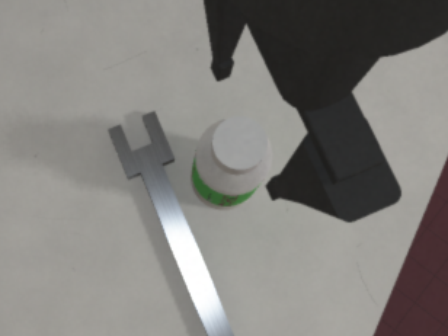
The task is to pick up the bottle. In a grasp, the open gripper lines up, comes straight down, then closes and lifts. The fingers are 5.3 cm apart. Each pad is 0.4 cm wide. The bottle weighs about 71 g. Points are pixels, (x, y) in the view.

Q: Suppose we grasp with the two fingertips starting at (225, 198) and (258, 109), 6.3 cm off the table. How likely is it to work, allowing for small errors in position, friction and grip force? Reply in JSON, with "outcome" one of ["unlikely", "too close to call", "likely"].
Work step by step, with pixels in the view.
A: Way in: clear.
The fingers overlap it by 2.3 cm from their tips.
Width at the pads: 3.7 cm
Once gripped, the pads press on it about 30° from head-on.
Weight: about 71 g
Center of mass: (229, 164), 0.4 cm horizontally from the middle of where it's gripped
The pads can hold that.
Answer: {"outcome": "likely"}
